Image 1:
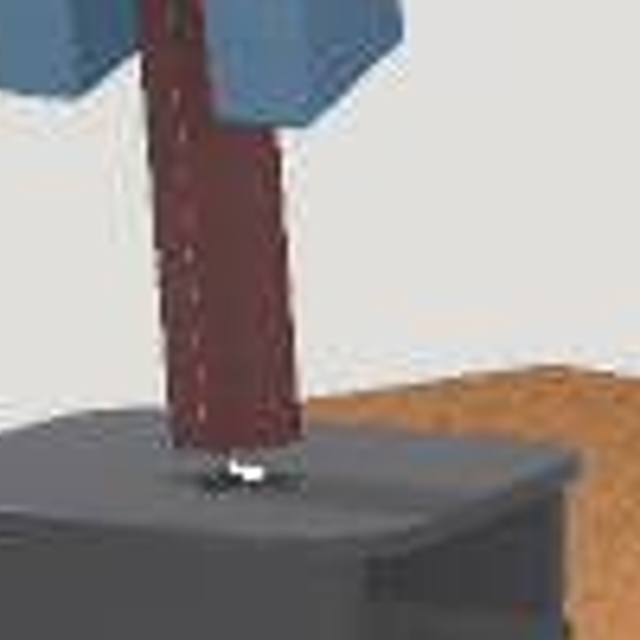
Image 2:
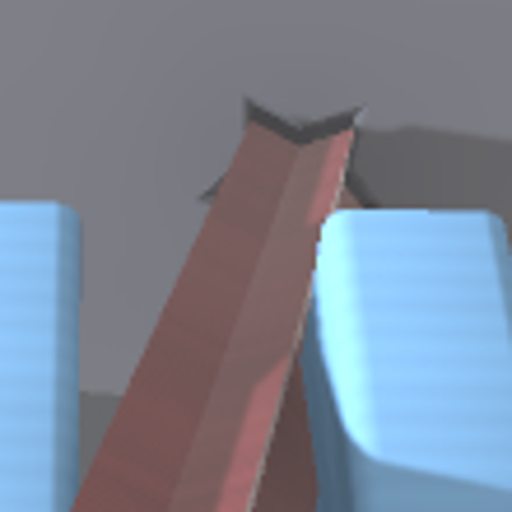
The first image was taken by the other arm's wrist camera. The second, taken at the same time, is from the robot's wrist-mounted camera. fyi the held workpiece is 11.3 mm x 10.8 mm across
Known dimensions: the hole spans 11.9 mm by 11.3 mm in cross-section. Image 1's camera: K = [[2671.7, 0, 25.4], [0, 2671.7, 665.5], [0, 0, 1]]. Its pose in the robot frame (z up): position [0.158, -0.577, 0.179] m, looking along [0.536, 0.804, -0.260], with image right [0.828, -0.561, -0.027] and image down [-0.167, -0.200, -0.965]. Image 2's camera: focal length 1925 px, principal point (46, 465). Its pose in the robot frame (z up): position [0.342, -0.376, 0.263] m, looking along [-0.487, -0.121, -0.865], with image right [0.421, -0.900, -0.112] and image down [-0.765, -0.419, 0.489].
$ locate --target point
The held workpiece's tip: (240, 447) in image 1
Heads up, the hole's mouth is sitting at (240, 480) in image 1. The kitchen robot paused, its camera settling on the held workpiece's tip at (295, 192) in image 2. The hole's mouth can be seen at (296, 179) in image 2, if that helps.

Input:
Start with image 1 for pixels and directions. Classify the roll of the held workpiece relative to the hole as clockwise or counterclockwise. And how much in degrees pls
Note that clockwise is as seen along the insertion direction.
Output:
2° counterclockwise

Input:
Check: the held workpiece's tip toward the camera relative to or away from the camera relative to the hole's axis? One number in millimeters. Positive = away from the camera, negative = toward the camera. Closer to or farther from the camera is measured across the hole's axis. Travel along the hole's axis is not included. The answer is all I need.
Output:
+0.1

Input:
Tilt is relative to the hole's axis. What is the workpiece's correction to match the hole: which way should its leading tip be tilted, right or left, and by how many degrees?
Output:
Left, 4 degrees

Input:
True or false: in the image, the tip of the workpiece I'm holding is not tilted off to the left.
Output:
True

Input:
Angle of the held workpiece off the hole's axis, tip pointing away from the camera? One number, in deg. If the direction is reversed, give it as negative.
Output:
-6

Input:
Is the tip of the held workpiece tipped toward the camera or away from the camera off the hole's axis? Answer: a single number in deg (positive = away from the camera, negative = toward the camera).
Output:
-6
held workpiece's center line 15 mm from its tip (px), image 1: (226, 271)
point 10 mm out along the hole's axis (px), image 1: (239, 364)
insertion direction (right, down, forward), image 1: [0.03, 0.97, 0.26]
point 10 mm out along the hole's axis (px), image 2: (296, 233)
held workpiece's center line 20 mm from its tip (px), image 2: (260, 295)
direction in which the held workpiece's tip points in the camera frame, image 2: [0.22, -0.43, 0.88]
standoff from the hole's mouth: 2.8 mm
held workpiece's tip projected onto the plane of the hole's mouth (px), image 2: (295, 178)
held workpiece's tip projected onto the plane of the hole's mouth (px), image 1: (240, 480)

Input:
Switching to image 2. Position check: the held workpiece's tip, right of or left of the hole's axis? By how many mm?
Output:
0.0 mm

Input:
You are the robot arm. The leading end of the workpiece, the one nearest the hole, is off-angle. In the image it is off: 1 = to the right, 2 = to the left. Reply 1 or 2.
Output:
1

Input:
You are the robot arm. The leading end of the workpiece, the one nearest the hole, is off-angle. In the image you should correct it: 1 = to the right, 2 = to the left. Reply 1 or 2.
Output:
2
